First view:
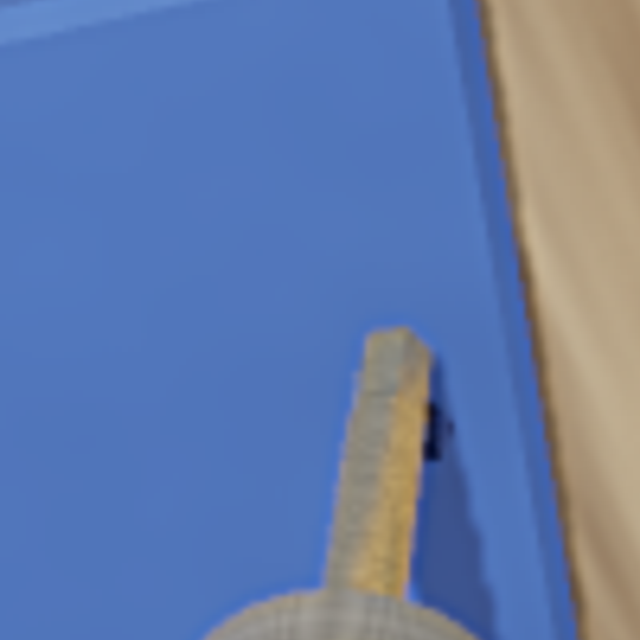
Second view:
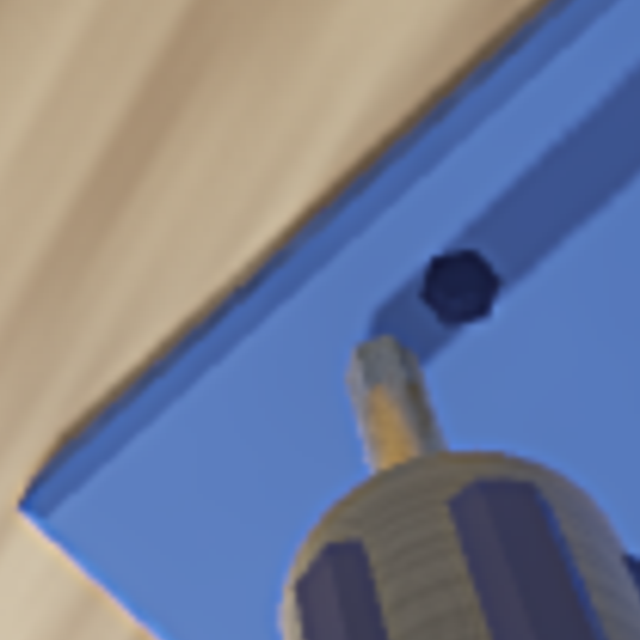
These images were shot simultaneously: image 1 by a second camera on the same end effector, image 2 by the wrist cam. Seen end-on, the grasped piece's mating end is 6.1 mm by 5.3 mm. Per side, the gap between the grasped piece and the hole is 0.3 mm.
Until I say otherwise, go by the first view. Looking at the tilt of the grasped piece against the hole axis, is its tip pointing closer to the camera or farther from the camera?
closer
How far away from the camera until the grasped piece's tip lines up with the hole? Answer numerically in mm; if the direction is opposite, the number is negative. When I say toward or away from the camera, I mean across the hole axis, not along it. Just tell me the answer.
9
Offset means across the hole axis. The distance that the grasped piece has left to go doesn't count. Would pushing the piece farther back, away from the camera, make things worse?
No
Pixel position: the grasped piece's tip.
[395, 353]
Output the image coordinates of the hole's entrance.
[414, 432]
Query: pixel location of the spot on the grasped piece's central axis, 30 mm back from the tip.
[363, 597]
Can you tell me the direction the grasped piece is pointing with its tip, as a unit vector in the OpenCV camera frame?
[0.16, -0.71, 0.69]
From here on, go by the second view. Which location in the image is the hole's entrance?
[460, 288]
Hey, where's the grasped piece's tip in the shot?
[380, 367]
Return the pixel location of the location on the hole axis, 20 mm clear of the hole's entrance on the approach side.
[458, 374]
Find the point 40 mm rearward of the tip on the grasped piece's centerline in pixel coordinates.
[452, 594]
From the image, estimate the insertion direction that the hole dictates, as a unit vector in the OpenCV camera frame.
[0.02, -0.52, 0.85]
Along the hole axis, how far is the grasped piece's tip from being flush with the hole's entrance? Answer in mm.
2 mm
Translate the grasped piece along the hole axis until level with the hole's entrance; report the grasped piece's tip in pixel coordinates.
[381, 359]
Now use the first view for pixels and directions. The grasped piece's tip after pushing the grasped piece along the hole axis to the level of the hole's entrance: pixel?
[394, 341]
